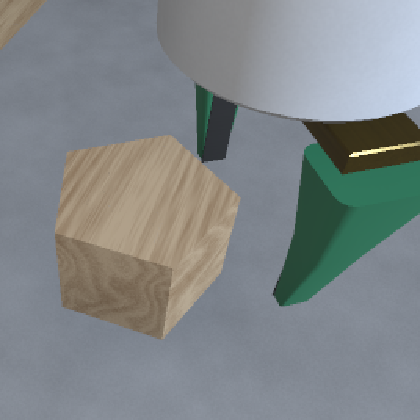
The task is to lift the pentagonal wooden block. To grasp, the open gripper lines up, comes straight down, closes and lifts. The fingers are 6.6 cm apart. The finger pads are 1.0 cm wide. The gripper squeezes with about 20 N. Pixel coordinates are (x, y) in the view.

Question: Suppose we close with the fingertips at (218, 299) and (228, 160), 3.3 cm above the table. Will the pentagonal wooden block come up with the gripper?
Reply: No
